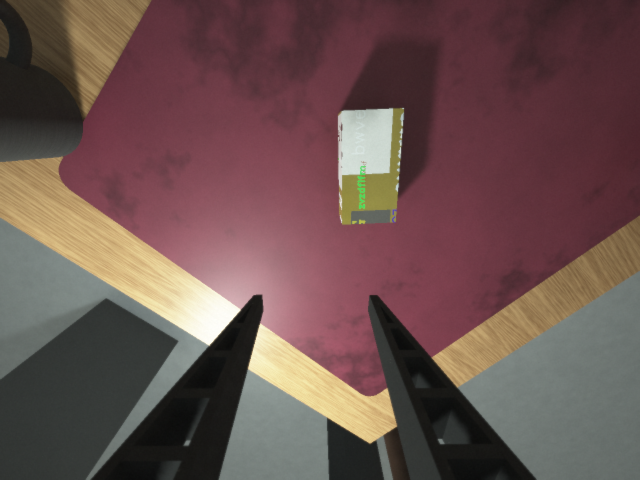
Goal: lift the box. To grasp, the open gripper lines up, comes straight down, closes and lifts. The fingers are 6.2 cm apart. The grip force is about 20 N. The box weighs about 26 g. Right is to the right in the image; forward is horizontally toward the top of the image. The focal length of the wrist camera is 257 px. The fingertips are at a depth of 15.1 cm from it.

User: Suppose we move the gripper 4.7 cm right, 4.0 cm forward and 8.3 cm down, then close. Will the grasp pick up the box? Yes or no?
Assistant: Yes

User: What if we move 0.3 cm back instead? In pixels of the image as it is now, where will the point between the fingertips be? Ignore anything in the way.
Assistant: (315, 306)

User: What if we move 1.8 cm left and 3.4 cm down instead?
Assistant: (290, 274)

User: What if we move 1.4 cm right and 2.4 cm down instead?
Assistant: (337, 281)

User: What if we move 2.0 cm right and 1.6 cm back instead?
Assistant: (348, 324)

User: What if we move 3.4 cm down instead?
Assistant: (316, 273)

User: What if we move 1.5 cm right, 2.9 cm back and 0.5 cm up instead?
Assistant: (339, 346)

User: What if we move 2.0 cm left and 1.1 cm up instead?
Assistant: (279, 314)

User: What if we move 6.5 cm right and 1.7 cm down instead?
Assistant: (416, 286)
